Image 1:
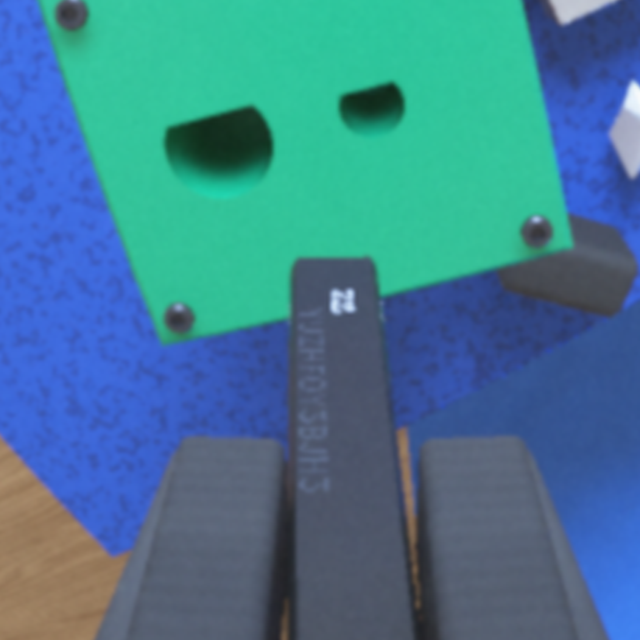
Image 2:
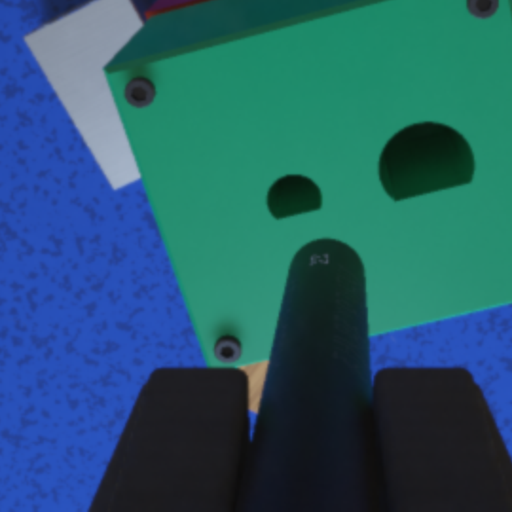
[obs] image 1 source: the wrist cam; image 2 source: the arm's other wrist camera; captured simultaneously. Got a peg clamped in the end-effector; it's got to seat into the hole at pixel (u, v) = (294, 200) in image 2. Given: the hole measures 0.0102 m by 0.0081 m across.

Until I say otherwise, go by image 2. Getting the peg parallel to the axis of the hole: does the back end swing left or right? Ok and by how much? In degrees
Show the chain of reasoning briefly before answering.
Tip at (326, 275)
30 mm back along its center line: (317, 393)
If it were straight, that would be at (333, 450)
The difference has a component of 16.4 px left
At about 11.09 px/mm, that's 16.4 / 11.09 = 1.5 mm
Its back end leans asin(1.5 / 30) = 3° that way, so its tip points right
Answer: 3° right
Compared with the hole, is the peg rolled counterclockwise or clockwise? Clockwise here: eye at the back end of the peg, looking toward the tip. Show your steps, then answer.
Across its tip, its midline runs from (288, 275) to (365, 276)
Matched to the hole, that would run from (289, 284) to (364, 266)
So it's rolled about 15° clockwise
Answer: clockwise
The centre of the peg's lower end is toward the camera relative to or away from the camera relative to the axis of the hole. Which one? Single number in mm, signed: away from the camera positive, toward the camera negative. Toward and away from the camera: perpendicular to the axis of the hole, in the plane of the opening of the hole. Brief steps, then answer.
Image 2: tip at (326, 275), hole at (294, 200)
Image 1: tip at (333, 277), hole at (371, 106)
Let g be the gap along the axis, d the offset away from image 2's camera, and s the offset to the right in image 2
s ≈ 4.9 mm
In image 2 it looks 9.3 mm out along the axis: 0.43 g + 0.9 d - 0.04 s = 9.3
In image 1 it looks 18.6 mm out along the axis: 0.26 g - 0.96 d - 0.09 s = 18.6
Solving: g = 40.6 mm, d = -8.8 mm
Answer: -8.8
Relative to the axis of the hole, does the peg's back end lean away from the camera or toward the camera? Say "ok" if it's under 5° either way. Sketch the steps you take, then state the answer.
If it were straight, the peg would be seen about 31° from end-on
It's seen about 20° from end-on
Its back end leans 31 - 20 = 11° toward the camera, so its tip points away from the camera
Answer: toward
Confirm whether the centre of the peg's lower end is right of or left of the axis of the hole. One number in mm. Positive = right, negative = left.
4.9
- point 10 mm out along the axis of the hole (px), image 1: (373, 124)
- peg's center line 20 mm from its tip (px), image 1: (340, 404)
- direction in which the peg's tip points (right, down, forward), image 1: [-0.05, -0.43, 0.90]
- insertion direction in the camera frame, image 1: [0.00, -0.26, 0.97]
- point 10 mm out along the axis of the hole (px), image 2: (293, 225)
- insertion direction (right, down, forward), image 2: [0.00, -0.26, 0.97]
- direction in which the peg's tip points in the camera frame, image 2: [0.05, -0.07, 1.00]
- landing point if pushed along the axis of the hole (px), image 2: (322, 155)
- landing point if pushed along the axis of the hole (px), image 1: (339, 160)
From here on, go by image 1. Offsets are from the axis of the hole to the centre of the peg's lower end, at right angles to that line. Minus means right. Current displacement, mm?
5.1 mm
